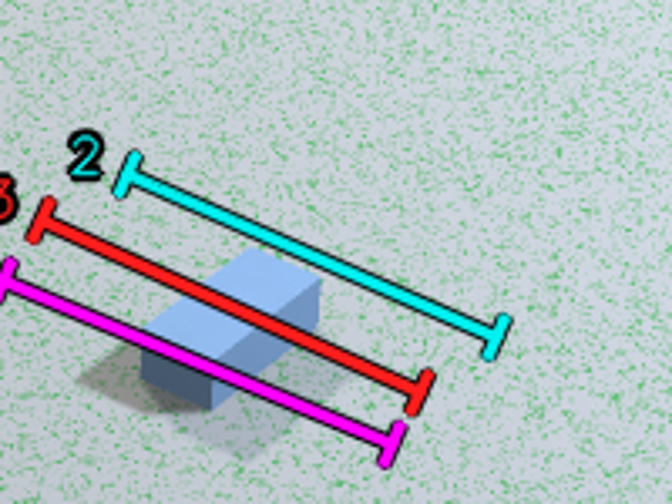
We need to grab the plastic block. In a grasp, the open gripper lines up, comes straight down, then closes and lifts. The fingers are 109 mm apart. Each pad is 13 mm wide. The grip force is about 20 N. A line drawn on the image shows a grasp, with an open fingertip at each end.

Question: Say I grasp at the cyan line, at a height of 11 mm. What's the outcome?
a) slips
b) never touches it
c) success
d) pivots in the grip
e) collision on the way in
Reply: b
